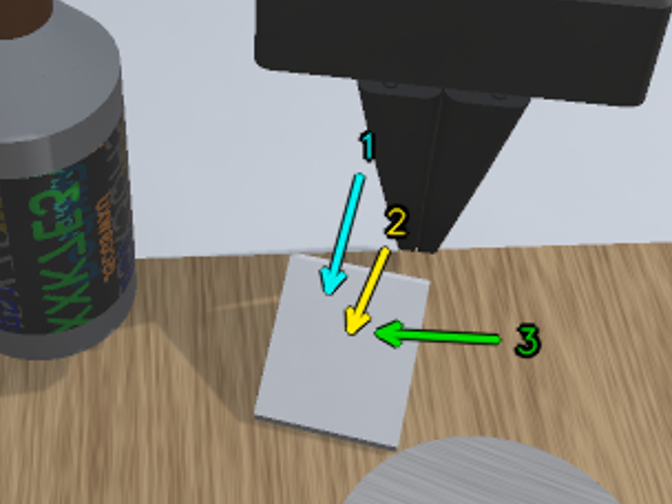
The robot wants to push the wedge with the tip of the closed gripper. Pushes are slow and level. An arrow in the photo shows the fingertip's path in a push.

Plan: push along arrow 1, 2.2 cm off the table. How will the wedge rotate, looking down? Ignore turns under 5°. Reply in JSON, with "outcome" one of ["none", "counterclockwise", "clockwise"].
{"outcome": "counterclockwise"}
